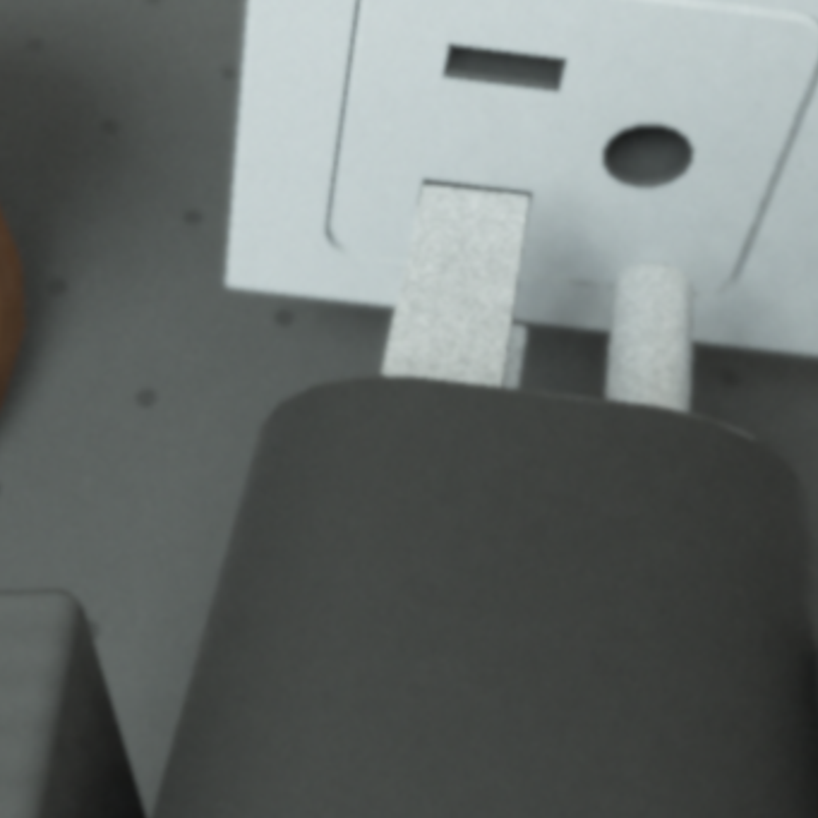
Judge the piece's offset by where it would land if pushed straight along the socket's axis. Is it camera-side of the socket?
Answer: Yes.
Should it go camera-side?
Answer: No.
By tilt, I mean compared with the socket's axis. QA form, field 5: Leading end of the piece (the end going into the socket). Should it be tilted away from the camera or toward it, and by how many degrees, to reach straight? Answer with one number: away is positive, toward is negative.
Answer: 2.0°
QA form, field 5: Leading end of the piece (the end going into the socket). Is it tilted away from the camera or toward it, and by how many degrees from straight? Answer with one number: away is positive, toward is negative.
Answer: -2.0°
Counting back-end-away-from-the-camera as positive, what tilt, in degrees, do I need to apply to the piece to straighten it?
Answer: -2.0 degrees
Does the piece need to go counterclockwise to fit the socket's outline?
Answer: No
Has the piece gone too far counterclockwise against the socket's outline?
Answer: Yes
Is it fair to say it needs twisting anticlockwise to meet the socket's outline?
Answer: No
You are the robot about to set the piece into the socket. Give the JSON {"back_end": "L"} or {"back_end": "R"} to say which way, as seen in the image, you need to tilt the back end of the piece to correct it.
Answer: {"back_end": "R"}
